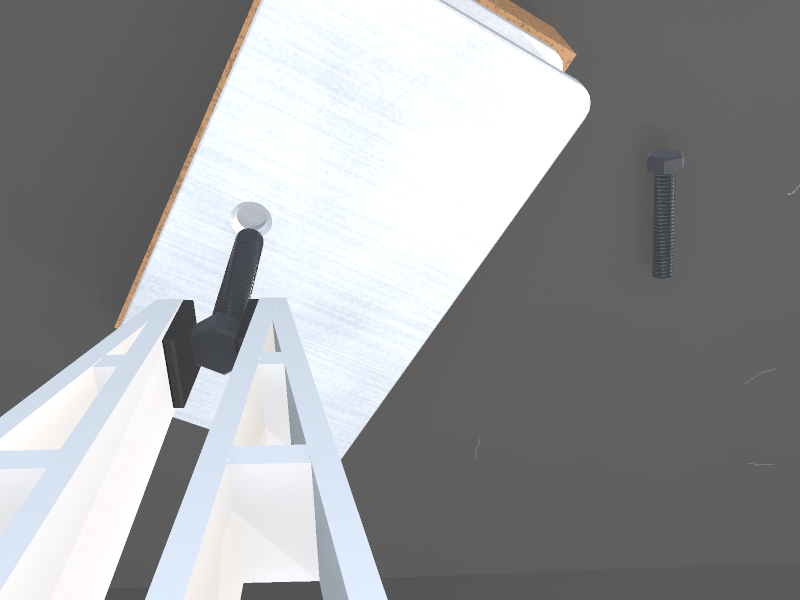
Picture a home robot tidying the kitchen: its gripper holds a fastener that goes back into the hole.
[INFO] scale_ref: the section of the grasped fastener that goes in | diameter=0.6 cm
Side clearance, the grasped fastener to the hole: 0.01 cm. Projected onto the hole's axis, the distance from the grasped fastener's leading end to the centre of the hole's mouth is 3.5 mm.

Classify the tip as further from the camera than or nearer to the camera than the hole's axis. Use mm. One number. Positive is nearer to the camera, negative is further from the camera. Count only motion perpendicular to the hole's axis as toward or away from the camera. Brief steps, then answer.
Tip at (250, 239), hole at (251, 220)
Gap along the axis ≈ 3.5 mm
Pushed straight in, it lands at (251, 231)
Its miss has a component of 10.9 px further from the camera
Scale that way ≈ 4.05 px/mm
Offset = 10.9 / 4.05 = 2.7 mm
Answer: -2.7
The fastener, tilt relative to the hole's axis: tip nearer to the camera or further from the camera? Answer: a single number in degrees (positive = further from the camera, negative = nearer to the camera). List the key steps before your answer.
If it were straight, the fastener would be seen about 31° from end-on
It's seen about 31° from end-on
Its rear end leans 31 - 31 = 0°
Answer: 0
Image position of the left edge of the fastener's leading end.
(236, 236)
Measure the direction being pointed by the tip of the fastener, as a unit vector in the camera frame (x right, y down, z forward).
[-0.03, -0.57, 0.82]
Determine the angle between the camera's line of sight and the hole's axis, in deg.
29
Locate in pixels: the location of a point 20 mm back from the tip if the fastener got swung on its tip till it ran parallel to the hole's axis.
(238, 292)
